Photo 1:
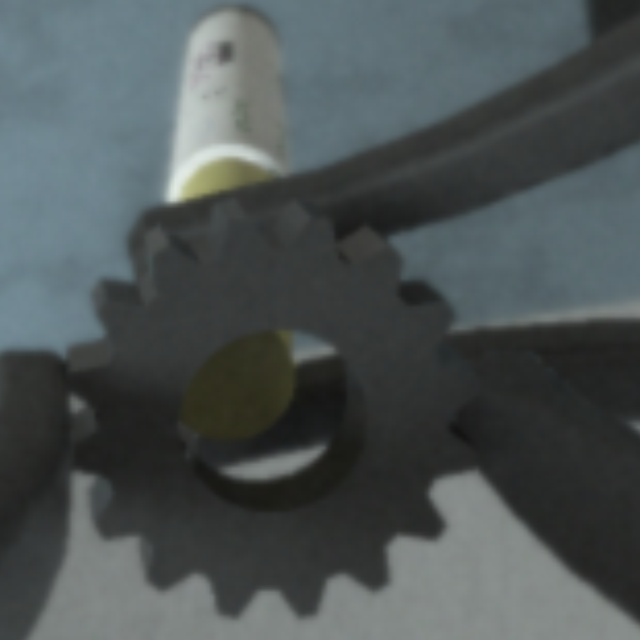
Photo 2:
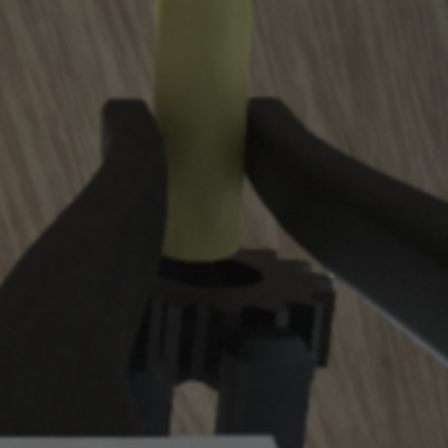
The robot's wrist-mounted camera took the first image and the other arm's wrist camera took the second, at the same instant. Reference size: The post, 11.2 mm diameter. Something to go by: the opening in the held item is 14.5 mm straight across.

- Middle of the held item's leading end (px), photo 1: (258, 393)
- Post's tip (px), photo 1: (227, 377)
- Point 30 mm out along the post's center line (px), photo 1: (224, 522)
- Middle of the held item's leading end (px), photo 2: (204, 270)
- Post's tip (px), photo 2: (194, 242)
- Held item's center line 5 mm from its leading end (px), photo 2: (200, 308)
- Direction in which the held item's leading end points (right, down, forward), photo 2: [0.07, -0.98, -0.17]
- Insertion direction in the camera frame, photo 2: [0.00, -0.95, -0.30]
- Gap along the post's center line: 0.0026 m
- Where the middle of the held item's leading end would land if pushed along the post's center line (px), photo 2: (204, 250)
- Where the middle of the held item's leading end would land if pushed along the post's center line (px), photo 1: (258, 382)

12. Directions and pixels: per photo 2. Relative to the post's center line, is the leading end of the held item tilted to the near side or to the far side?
Far side

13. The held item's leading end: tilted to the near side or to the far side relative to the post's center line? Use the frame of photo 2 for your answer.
Far side

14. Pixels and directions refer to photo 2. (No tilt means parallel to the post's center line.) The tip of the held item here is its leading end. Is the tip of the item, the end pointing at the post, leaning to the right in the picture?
Yes

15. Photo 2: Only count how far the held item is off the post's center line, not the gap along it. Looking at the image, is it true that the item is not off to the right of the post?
No
